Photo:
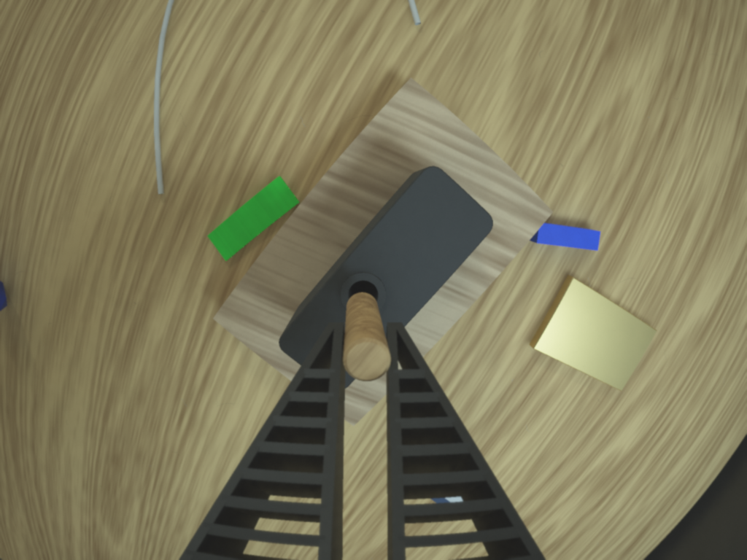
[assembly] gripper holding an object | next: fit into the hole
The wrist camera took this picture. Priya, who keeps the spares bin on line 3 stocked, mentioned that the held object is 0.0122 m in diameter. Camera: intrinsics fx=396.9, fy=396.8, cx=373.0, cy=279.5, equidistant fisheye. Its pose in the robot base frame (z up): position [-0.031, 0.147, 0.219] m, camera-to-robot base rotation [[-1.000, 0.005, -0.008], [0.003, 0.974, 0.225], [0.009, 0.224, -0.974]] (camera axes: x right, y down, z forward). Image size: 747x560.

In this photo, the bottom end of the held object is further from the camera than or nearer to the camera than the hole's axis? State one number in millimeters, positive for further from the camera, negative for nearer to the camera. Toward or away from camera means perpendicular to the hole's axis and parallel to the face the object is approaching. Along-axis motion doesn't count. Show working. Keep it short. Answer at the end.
Leading end at (362, 307), hole at (363, 295)
Gap along the axis ≈ 17.0 mm
Pushed straight in, it lands at (362, 295)
Its miss has a component of 0.8 px further from the camera
Scale that way ≈ 2.23 px/mm
Offset = 0.8 / 2.23 = 0.4 mm
So: 0.4
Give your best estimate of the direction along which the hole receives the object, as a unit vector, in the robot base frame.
[0.00, 0.00, -1.00]
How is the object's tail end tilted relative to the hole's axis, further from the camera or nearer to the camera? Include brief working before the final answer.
If it were straight, the object would be seen about 17° from end-on
It's seen about 14° from end-on
Its tail end leans 17 - 14 = 3° nearer to the camera, so its leading end points further from the camera
So: nearer
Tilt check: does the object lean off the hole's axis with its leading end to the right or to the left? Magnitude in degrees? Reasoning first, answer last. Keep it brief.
Leading end at (362, 307)
50 mm back along its center line: (366, 352)
If it were straight, that would be at (358, 360)
The difference has a component of 7.0 px to the right
At about 3.68 px/mm, that's 7.0 / 3.68 = 1.9 mm
Its tail end leans asin(1.9 / 50) = 2° that way, so its leading end points to the left
So: 2 degrees left
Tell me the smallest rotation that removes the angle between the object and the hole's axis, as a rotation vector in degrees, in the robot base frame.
[-3, 2, 0]
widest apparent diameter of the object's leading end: 27 px
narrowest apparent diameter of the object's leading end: 25 px
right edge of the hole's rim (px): (378, 296)
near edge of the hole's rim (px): (364, 280)
